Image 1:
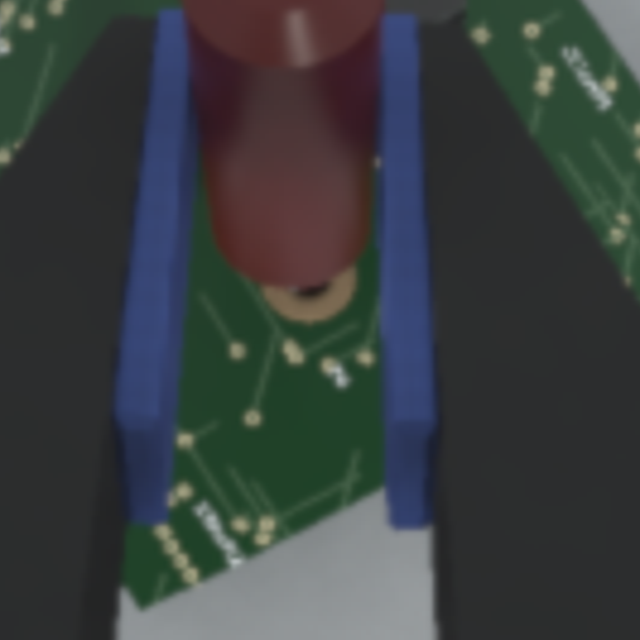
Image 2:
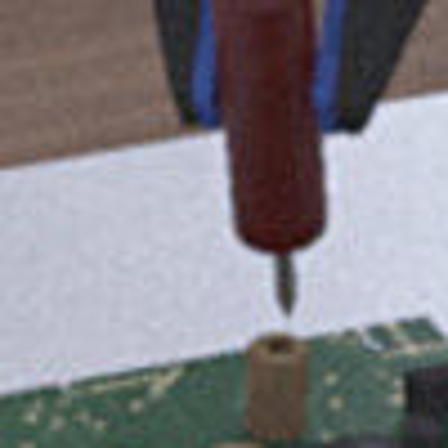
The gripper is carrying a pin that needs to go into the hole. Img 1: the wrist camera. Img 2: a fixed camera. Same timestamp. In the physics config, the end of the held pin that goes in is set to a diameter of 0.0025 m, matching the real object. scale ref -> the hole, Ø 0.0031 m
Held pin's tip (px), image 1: (293, 290)
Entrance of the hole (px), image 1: (307, 277)
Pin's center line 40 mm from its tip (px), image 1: (284, 50)
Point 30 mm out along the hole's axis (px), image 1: (288, 279)
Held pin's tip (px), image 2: (288, 318)
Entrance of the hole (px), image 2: (278, 344)
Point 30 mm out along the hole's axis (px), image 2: (285, 82)
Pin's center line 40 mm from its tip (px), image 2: (266, 38)
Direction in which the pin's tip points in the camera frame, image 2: [0.18, 0.61, 0.77]
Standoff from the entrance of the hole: 0.27 cm
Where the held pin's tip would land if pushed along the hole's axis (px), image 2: (287, 341)
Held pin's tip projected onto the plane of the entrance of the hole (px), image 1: (295, 289)

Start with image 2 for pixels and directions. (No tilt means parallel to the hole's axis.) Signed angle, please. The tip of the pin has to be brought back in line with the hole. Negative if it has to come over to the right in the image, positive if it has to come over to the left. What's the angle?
4°

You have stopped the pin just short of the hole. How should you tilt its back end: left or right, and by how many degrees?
Right, 4°

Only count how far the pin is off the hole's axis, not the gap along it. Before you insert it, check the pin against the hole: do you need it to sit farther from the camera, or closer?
Closer

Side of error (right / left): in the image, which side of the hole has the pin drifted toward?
Right

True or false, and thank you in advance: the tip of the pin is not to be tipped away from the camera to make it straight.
True
